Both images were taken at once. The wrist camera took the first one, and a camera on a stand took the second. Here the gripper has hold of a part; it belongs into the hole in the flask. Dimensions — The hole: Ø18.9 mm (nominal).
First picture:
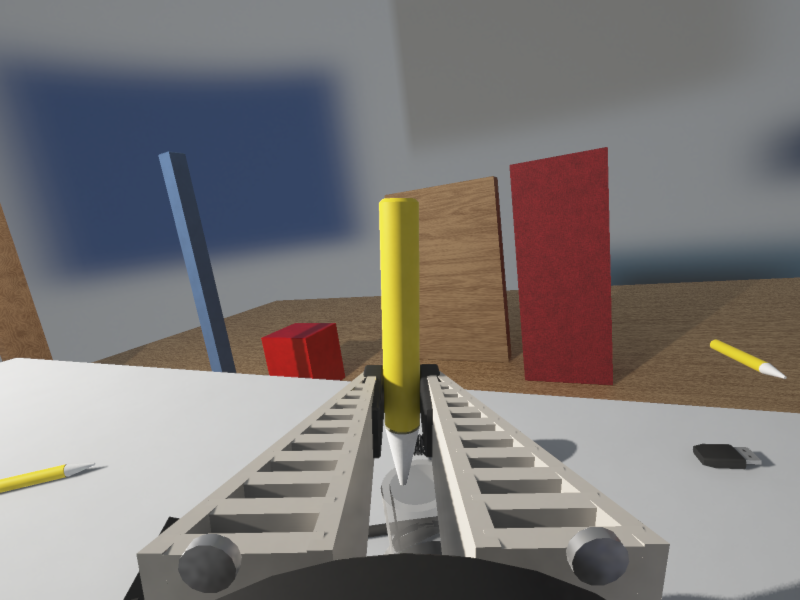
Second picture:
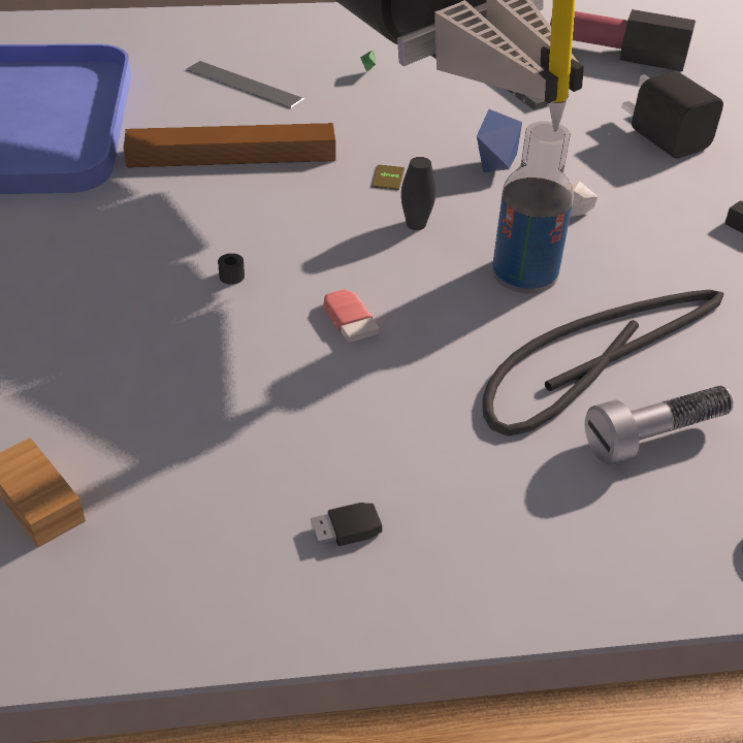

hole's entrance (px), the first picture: x=418, y=483
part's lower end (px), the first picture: x=403, y=483
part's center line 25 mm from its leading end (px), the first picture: x=402, y=412
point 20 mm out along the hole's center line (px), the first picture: x=410, y=426
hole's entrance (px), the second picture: x=548, y=132
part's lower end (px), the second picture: x=555, y=130
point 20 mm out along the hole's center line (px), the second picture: x=553, y=99
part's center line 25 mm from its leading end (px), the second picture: x=558, y=90
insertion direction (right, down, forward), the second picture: [-0.03, 0.72, 0.69]
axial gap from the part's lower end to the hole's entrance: 0.3 mm
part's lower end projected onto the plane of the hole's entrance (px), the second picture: x=555, y=130
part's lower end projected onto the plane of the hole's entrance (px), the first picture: x=403, y=483
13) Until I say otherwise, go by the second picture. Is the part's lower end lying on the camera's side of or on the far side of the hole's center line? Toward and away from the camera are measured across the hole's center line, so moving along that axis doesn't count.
far side
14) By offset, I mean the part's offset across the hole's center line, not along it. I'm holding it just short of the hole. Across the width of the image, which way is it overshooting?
To the right.
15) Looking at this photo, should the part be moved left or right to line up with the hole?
It should be moved left.
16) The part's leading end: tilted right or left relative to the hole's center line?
right
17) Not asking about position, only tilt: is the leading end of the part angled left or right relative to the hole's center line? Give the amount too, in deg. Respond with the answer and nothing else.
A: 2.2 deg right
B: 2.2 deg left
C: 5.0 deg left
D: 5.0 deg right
D
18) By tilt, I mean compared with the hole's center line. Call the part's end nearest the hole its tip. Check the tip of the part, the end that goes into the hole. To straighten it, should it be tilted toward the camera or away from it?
Toward the camera
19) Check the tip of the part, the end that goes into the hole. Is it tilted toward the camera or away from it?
Away from it
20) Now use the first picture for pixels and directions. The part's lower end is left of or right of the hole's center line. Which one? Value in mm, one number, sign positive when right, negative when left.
-4.9
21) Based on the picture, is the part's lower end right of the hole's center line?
no
